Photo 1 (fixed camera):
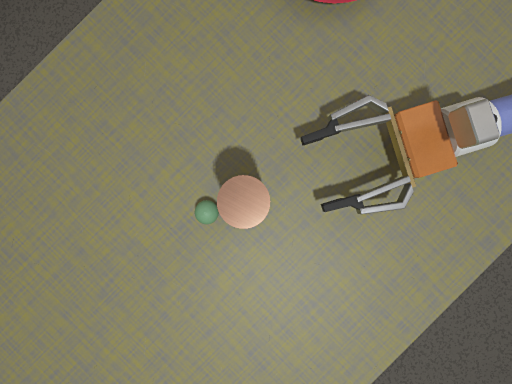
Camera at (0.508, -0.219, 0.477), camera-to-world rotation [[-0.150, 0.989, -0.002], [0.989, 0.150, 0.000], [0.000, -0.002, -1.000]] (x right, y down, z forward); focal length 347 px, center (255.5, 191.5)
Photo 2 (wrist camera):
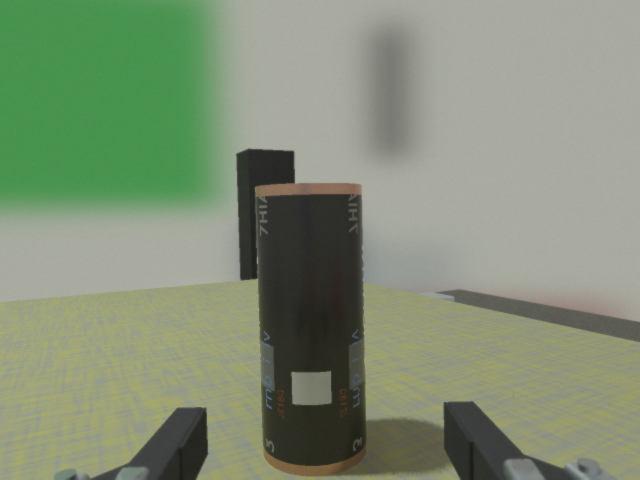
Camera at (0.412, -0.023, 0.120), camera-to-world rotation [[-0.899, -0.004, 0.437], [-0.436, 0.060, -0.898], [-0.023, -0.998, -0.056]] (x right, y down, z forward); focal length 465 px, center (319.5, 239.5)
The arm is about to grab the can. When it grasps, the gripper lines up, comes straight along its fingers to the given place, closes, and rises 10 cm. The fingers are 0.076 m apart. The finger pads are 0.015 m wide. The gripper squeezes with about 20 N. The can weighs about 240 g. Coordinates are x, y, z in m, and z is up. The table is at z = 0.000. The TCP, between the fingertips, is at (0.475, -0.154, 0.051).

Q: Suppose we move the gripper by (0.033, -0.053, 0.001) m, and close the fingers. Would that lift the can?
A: No.
